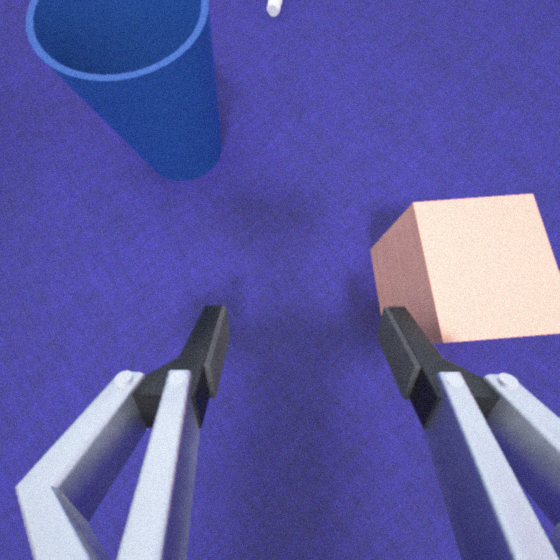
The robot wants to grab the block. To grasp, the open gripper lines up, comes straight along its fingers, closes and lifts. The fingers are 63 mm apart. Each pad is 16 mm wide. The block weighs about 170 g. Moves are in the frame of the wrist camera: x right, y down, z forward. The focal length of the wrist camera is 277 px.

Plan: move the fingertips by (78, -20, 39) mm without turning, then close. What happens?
It's held firmly, and lifts cleanly.
